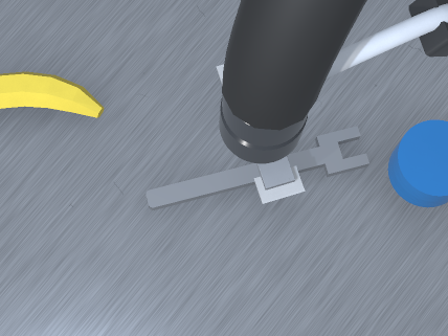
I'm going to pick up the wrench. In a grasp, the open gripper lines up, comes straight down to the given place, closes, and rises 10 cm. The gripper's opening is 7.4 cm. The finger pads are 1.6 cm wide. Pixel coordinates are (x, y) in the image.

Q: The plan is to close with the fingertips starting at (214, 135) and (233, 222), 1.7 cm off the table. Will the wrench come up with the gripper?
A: No
